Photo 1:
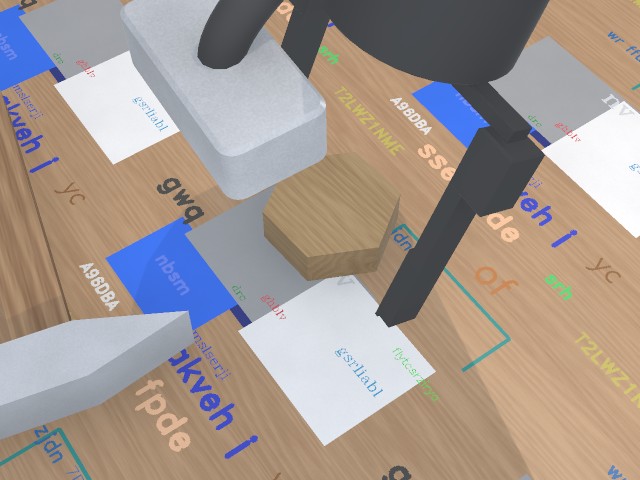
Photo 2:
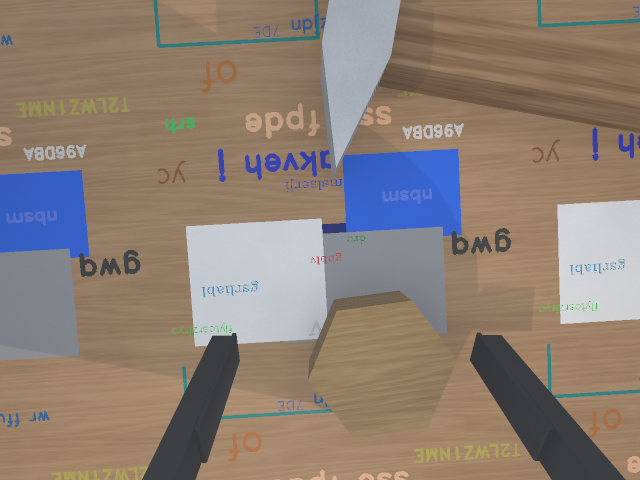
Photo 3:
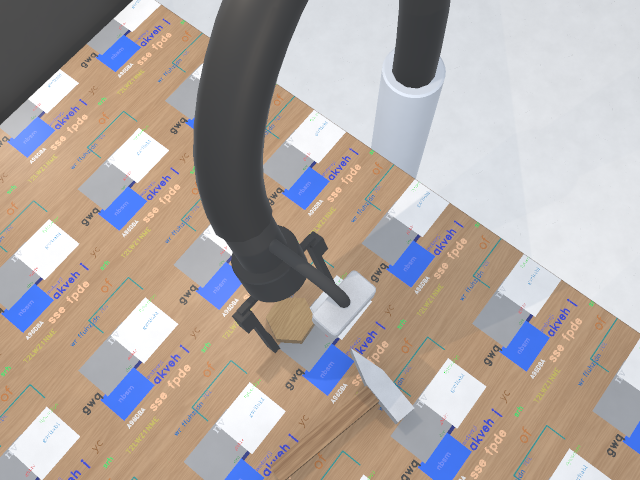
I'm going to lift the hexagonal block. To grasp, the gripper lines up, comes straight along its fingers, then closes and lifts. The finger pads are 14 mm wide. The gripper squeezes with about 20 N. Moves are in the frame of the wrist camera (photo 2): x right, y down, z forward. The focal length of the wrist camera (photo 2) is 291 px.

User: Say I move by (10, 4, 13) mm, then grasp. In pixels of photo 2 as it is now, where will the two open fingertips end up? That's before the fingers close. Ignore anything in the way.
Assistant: (268, 344) and (479, 343)

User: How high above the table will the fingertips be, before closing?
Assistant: 7 mm

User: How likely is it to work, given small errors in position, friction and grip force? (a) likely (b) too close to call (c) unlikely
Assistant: a

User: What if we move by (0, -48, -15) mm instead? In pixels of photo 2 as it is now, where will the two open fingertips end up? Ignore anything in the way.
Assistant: (226, 225) and (494, 225)
